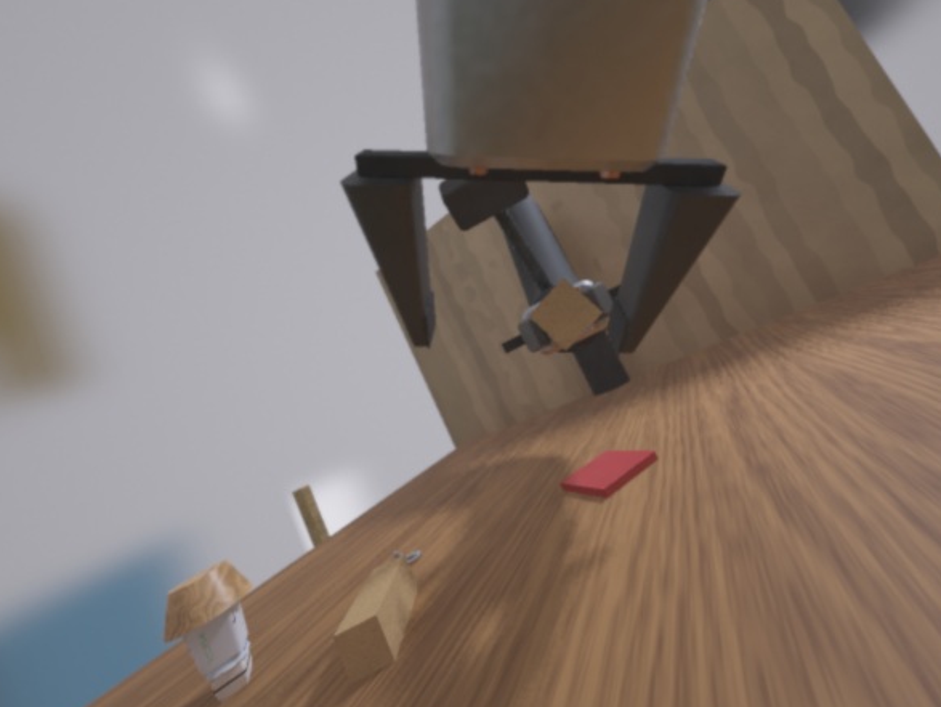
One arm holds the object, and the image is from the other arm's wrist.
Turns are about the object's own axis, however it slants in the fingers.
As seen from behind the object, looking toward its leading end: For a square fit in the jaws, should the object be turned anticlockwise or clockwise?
Anticlockwise

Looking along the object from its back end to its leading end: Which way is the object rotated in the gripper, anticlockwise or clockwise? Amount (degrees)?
20 degrees clockwise
